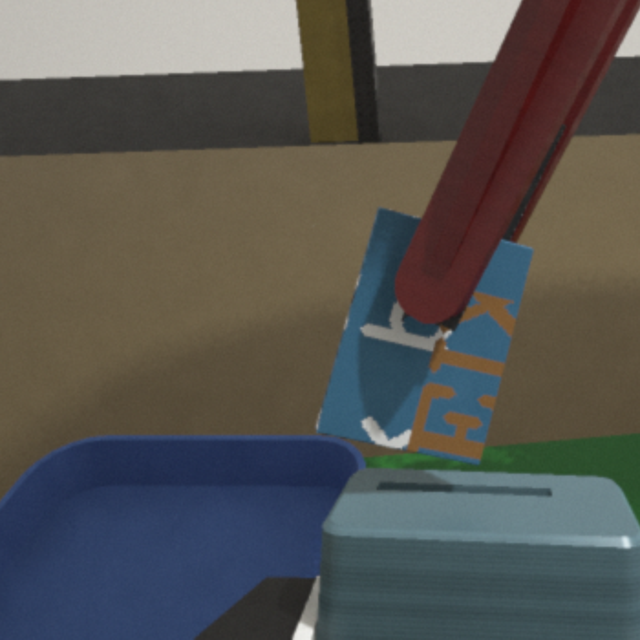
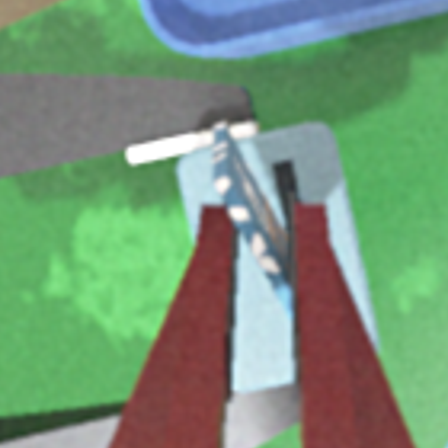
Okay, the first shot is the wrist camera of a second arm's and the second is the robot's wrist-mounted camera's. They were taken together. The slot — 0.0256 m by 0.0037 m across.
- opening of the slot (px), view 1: (464, 489)
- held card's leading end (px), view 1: (398, 447)
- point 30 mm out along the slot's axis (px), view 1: (471, 281)
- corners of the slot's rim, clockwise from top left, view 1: (379, 481), (550, 488), (552, 496), (376, 489)
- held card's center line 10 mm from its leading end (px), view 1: (417, 376)
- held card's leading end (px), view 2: (254, 189)
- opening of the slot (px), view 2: (298, 235)
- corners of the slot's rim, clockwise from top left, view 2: (270, 163), (292, 158), (325, 307), (303, 312)
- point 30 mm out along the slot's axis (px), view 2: (304, 256)
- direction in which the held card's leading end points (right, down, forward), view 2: [-0.05, -0.25, 0.97]
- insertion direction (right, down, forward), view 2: [0.00, -0.03, 1.00]
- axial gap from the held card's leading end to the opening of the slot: 6.8 mm
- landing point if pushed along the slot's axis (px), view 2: (255, 186)
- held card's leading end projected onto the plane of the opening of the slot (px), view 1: (395, 498)
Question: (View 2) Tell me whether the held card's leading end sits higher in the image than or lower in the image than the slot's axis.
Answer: higher
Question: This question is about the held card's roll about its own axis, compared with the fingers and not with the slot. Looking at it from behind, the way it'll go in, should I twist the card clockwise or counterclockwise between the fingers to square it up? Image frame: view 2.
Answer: clockwise
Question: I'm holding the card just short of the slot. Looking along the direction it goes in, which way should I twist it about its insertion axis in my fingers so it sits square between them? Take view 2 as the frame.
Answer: Clockwise
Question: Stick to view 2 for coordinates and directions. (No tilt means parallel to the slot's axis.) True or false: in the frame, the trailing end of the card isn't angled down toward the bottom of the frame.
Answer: False
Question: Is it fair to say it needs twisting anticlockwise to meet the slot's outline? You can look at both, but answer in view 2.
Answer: No
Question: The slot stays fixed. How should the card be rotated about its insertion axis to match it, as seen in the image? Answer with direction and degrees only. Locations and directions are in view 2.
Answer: clockwise 16 degrees
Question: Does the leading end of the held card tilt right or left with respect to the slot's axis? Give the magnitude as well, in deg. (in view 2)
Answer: 3 degrees left
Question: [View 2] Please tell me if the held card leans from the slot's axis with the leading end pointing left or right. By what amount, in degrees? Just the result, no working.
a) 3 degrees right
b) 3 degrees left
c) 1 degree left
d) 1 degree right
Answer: b
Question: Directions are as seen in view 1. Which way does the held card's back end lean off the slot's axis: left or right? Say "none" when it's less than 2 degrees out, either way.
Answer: right
